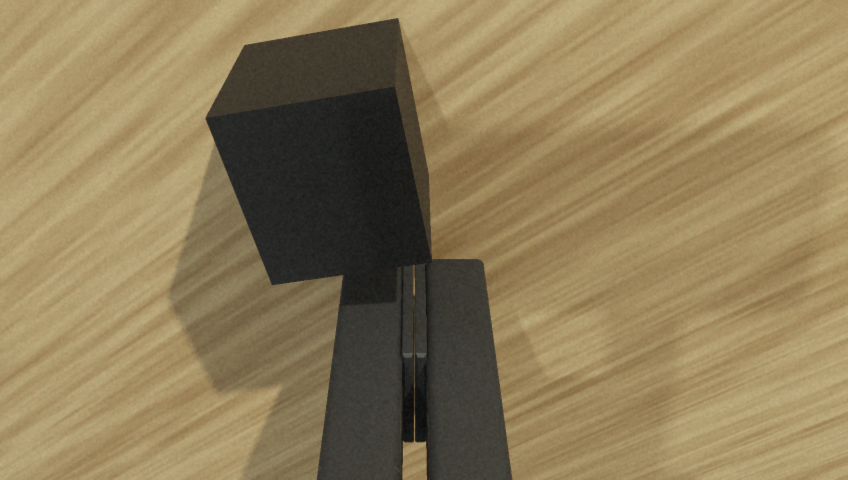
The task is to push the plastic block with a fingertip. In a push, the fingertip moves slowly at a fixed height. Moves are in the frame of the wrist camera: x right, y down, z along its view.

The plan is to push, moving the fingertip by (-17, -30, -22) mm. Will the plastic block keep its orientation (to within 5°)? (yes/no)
no

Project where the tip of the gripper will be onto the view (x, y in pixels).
(301, 126)

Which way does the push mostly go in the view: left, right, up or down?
up

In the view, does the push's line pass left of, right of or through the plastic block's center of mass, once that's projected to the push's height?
Left of it

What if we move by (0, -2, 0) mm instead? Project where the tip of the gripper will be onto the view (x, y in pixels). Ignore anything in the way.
(414, 291)
